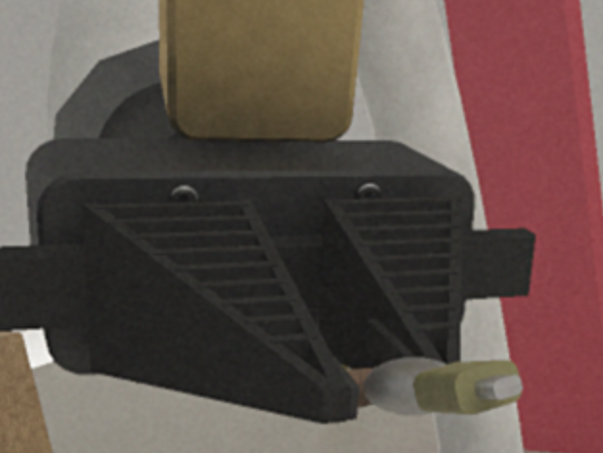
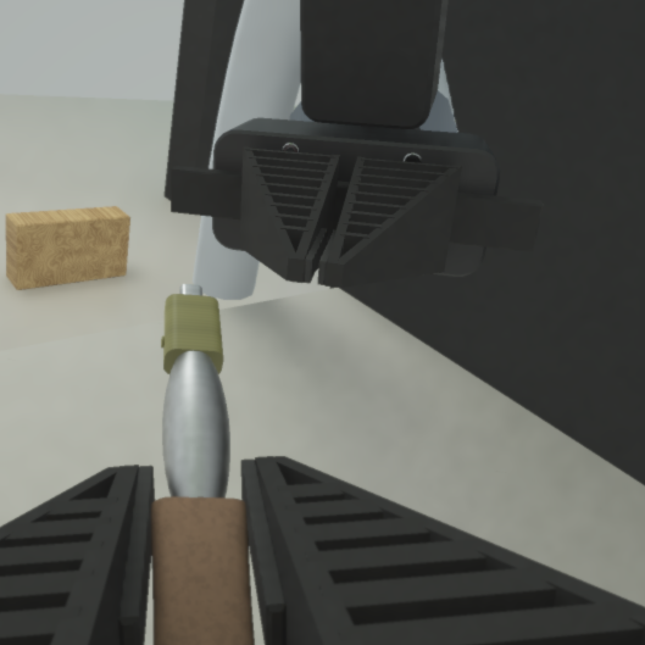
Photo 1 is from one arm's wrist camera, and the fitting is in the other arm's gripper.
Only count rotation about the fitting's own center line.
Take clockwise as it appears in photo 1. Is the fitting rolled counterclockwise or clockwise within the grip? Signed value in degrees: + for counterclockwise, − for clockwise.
+8.8

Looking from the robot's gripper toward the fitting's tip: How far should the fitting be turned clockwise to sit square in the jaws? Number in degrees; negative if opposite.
-8.8
